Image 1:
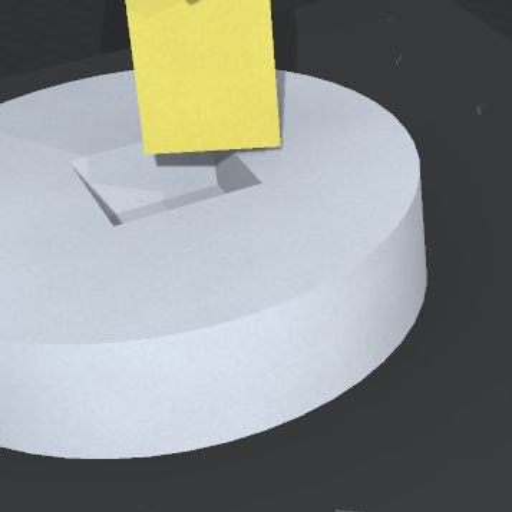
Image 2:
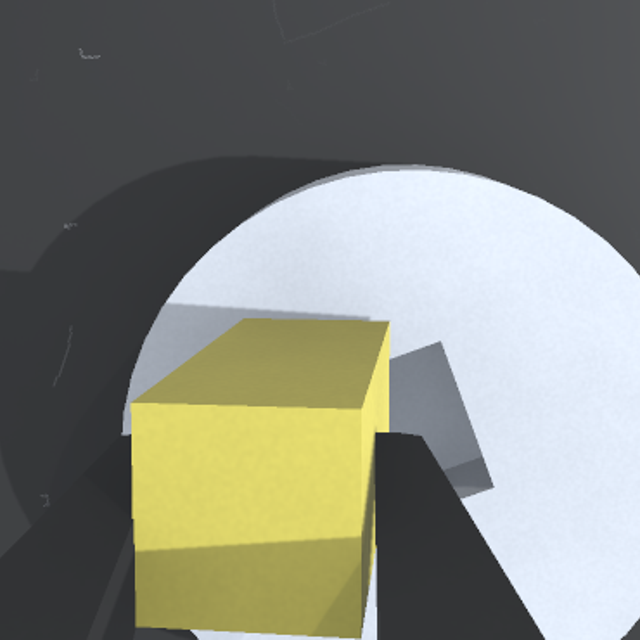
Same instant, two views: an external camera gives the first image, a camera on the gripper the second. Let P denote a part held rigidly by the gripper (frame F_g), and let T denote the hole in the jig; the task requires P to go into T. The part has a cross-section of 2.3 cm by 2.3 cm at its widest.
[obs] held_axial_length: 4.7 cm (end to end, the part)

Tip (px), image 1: (213, 125)
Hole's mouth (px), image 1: (163, 172)
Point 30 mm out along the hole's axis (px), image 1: (132, 5)
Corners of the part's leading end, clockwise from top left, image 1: (150, 106), (275, 99), (280, 146), (144, 154)
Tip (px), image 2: (316, 392)
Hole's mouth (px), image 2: (391, 441)
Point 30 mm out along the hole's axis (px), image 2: (400, 535)
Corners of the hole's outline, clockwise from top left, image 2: (288, 395), (441, 340), (494, 487), (344, 539)
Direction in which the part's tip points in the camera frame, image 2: [0.09, -0.06, 0.99]
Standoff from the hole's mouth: 2 mm
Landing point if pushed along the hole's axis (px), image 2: (317, 388)
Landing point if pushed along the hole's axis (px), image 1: (214, 134)

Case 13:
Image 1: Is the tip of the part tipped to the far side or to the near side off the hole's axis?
Near side

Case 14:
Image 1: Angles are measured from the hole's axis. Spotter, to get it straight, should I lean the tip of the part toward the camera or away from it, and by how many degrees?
Away from the camera, 5°

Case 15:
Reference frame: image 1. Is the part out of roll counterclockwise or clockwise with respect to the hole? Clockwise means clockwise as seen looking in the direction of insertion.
Clockwise

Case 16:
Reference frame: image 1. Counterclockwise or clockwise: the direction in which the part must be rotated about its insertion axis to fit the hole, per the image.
counterclockwise

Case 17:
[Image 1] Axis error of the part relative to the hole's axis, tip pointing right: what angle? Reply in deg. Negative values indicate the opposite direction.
-3

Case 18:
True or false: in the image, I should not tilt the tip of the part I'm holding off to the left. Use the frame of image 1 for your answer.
True

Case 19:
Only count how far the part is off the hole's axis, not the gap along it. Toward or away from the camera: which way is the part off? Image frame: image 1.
Away from the camera

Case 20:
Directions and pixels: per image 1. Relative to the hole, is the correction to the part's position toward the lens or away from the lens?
Toward the lens
